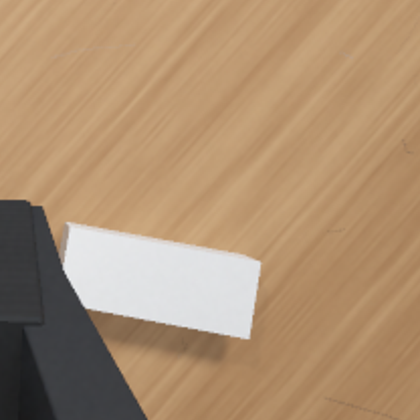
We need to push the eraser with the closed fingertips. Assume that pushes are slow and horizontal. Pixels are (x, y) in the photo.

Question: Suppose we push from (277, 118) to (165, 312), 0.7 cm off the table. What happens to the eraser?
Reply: It slides, and turns clockwise by about 60° (seen from above).
